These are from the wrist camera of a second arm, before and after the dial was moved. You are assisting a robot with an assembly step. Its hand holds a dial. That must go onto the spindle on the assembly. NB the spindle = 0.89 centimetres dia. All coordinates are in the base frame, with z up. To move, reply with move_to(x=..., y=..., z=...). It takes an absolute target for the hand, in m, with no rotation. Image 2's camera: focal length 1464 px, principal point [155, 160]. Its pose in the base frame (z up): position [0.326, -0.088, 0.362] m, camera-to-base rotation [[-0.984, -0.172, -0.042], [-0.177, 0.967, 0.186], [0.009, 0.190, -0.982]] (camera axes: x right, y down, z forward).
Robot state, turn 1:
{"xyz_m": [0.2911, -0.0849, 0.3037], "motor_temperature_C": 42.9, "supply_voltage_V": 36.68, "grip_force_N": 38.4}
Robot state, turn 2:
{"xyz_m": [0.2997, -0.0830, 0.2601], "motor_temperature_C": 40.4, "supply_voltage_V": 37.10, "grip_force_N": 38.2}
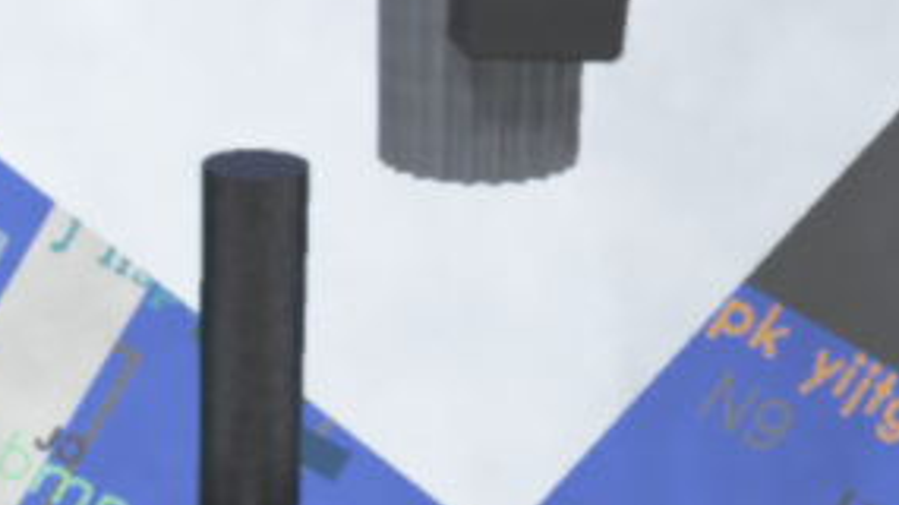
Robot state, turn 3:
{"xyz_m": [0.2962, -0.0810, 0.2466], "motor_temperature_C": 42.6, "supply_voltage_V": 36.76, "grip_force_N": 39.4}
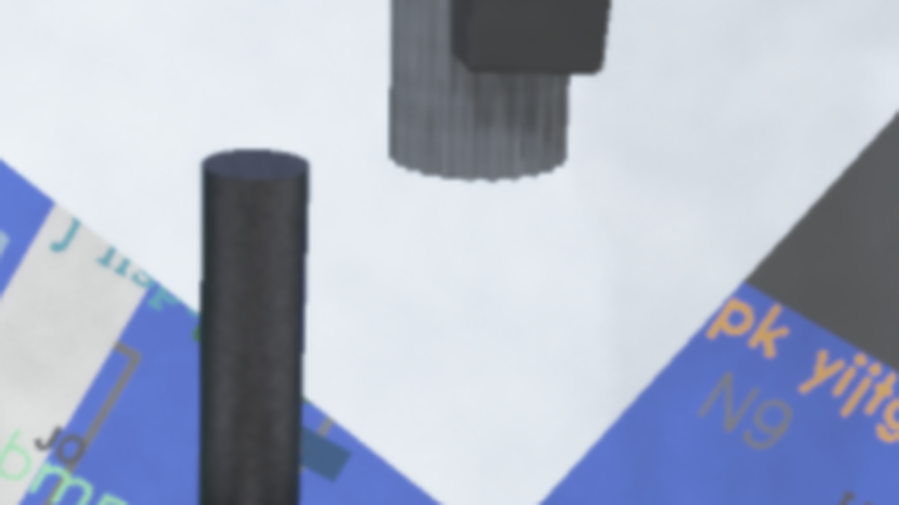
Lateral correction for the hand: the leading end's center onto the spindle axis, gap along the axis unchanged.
move_to(x=0.3138, y=-0.0778, z=0.2469)

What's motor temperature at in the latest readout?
42.6 C
